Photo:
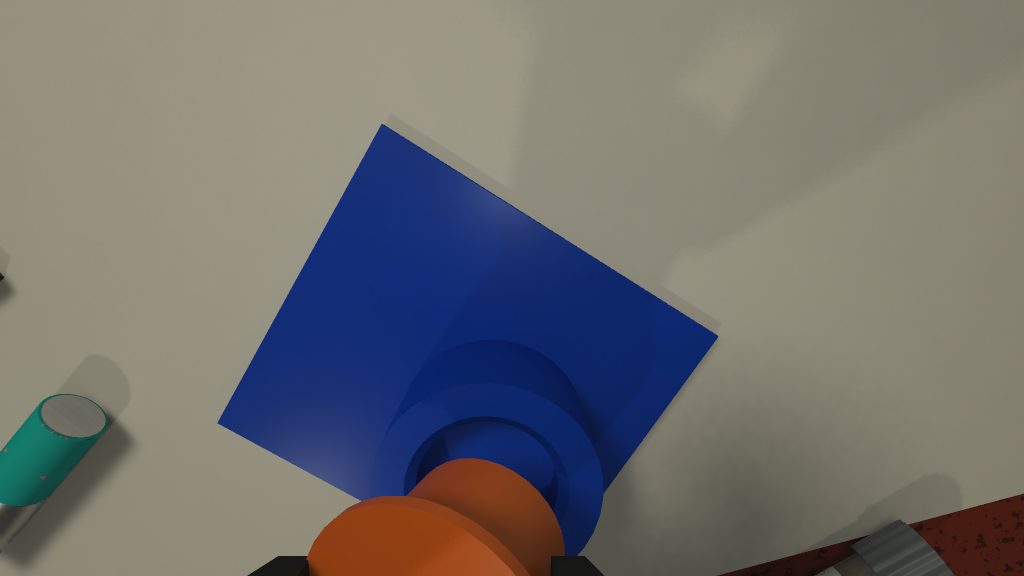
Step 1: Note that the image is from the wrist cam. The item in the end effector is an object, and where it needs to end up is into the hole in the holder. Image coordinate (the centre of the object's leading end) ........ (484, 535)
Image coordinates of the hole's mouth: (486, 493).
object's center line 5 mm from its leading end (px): (471, 555)
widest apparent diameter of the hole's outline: 145 px
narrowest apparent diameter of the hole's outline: 130 px
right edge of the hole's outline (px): (558, 498)
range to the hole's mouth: 10.9 cm
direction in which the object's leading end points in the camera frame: [0.35, -0.19, 0.92]
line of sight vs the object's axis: 42 degrees
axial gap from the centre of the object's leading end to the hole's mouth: 15.2 mm
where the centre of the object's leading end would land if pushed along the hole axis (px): (488, 483)

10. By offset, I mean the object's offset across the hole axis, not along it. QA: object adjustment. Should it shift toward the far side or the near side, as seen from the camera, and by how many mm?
Far side, 2.2 mm

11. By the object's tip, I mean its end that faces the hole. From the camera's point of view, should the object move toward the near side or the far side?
Toward the far side.

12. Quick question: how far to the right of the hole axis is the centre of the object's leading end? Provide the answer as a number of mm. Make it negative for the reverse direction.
0.2

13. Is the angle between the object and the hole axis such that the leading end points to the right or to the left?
right

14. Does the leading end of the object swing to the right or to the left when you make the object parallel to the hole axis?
left
